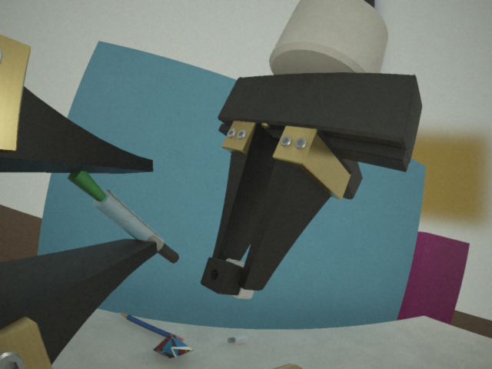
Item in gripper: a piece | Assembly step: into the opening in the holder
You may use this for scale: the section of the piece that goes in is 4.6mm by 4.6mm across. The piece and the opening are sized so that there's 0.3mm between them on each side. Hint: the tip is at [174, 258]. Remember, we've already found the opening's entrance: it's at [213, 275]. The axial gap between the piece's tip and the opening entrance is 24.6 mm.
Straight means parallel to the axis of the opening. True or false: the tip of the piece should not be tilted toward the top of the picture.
False
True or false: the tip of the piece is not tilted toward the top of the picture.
True
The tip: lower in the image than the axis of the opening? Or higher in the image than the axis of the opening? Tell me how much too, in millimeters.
Higher, 3.9 mm
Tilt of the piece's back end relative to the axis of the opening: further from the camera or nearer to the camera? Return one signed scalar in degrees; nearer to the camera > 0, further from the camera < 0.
9
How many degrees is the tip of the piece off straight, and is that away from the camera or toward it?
9°, away from the camera
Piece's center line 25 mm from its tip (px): [135, 227]
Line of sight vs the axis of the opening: 45°
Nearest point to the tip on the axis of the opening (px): [173, 267]
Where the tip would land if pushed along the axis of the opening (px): [214, 267]
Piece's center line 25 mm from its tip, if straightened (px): [123, 245]
